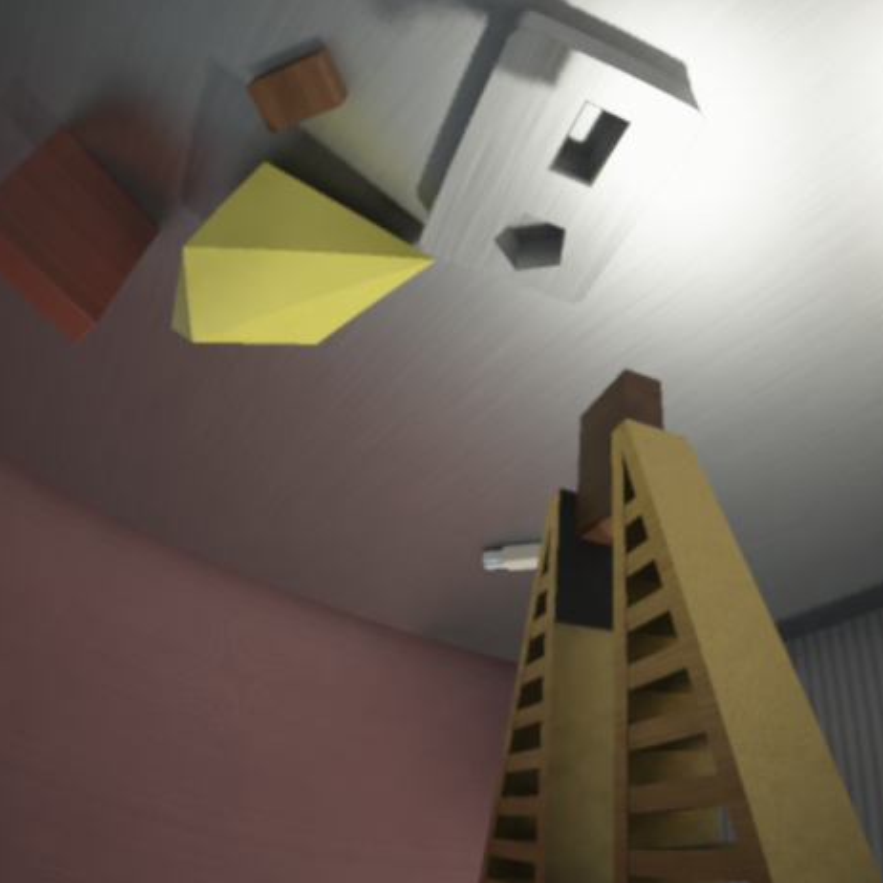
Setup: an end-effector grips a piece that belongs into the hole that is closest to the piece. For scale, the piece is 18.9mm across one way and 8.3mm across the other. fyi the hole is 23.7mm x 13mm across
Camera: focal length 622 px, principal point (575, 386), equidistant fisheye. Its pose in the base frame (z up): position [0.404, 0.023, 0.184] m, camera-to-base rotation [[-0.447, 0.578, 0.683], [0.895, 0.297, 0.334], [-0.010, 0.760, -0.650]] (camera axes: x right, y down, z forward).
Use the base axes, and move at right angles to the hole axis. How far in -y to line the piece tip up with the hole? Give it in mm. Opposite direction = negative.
11.0
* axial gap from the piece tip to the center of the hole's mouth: 84.0 mm
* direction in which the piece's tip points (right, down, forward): [0.03, -0.80, 0.59]
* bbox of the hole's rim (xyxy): [551, 104, 628, 184]
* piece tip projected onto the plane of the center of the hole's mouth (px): (607, 182)
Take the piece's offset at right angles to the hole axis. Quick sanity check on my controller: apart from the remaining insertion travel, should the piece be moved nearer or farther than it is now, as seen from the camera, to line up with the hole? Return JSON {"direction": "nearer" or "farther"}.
{"direction": "nearer"}
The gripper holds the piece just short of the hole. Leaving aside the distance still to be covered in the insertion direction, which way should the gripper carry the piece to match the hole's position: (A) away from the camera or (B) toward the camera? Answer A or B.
B
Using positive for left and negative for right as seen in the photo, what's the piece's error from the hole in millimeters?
-5.2 mm
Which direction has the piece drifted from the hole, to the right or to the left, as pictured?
It has drifted to the right.
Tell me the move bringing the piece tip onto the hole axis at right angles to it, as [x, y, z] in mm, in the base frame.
[-8.8, -11.0, 0.0]
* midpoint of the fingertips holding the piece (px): (613, 471)
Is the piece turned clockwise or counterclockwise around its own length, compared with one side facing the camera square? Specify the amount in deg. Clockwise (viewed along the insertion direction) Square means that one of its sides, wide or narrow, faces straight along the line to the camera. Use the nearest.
clockwise, 30°
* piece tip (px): (619, 396)
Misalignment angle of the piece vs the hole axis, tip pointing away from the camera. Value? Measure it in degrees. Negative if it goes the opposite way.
-4
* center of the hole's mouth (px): (588, 145)
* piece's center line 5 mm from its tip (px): (619, 417)
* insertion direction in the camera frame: [0.01, -0.76, 0.65]
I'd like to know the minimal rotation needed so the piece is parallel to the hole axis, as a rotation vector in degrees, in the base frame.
[1, -4, 0]
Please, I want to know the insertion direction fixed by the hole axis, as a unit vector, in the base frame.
[0.00, 0.00, -1.00]
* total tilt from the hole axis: 4°
